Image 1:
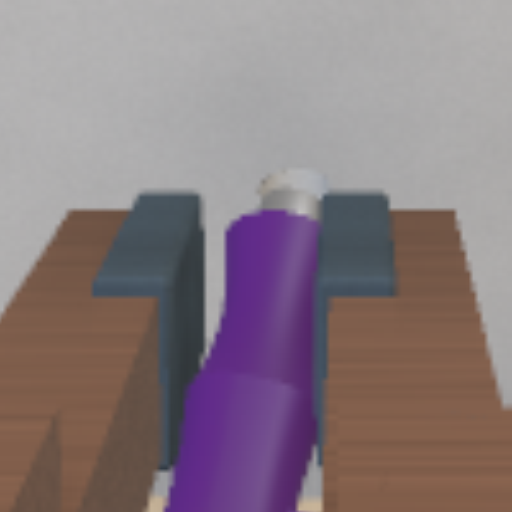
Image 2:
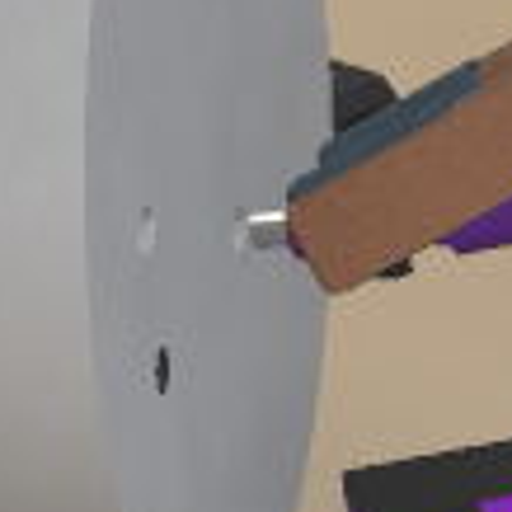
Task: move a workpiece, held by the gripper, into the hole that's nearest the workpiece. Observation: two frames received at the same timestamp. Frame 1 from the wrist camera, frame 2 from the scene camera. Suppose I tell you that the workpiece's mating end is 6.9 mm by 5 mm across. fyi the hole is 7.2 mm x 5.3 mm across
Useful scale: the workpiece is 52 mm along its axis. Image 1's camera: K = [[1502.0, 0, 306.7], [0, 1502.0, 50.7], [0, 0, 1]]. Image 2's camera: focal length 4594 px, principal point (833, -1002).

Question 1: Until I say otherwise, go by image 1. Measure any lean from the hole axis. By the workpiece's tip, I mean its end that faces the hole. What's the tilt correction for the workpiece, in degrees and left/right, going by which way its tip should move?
6° left
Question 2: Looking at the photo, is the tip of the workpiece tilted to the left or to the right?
To the right.
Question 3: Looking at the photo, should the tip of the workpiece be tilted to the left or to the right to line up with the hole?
To the left.
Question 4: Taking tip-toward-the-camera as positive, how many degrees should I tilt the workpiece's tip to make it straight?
4 degrees
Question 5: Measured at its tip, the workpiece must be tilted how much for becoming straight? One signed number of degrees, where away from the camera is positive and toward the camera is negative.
-4°
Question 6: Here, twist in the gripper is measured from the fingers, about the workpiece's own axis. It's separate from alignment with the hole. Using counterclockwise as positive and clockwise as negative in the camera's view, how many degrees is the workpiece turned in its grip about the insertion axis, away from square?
-11°
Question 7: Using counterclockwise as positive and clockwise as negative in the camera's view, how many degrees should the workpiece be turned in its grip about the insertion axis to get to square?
+11°
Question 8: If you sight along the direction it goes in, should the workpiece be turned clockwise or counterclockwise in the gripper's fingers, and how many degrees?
Counterclockwise, 11 degrees
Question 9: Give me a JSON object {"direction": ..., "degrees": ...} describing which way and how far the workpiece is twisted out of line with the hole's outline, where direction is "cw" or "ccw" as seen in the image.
{"direction": "cw", "degrees": 18}
